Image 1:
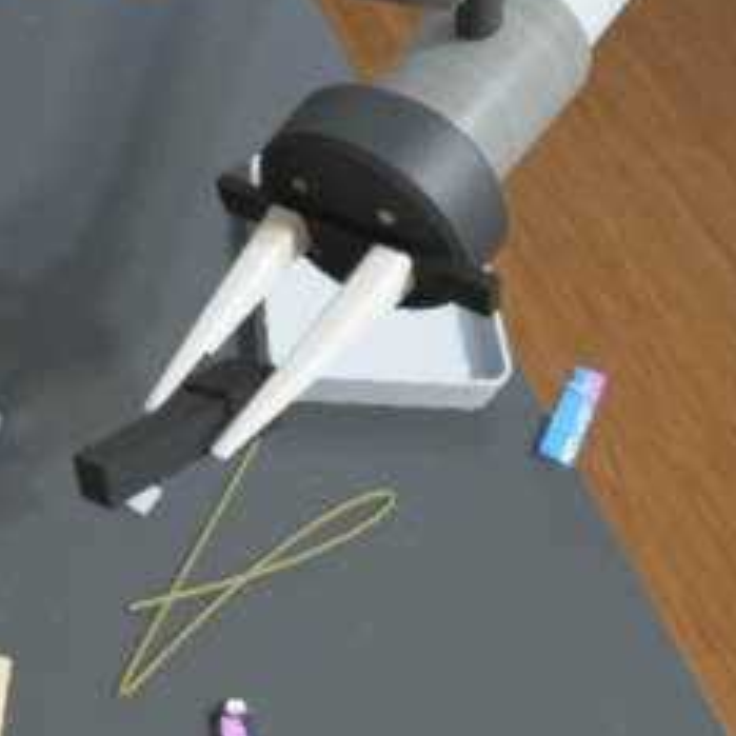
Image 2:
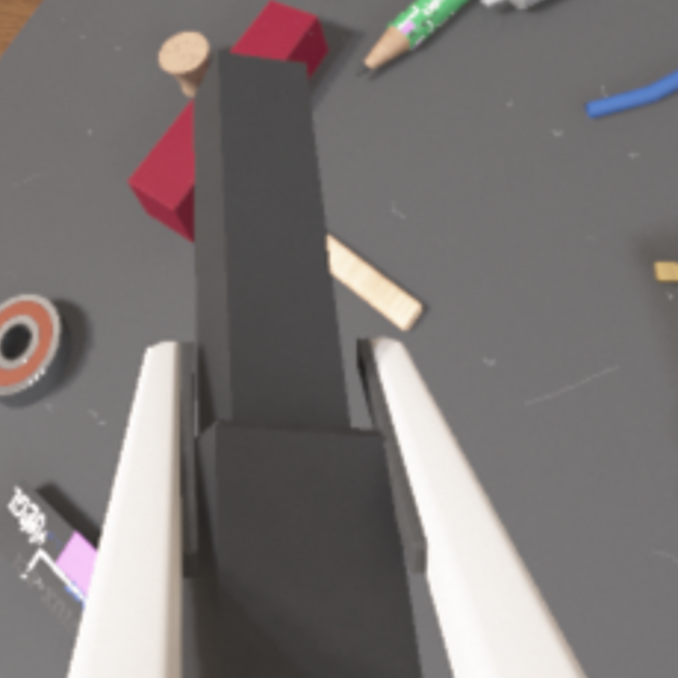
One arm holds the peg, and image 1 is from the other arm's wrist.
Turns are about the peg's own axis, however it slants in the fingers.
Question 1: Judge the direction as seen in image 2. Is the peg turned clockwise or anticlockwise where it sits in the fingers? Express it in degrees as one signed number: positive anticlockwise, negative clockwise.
-16

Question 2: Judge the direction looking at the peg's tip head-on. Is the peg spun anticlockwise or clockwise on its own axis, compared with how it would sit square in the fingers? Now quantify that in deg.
Anticlockwise, 16°

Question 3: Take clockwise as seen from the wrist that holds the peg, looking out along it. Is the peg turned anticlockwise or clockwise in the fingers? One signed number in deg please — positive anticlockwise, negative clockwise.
-16

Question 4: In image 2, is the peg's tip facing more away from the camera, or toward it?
Away
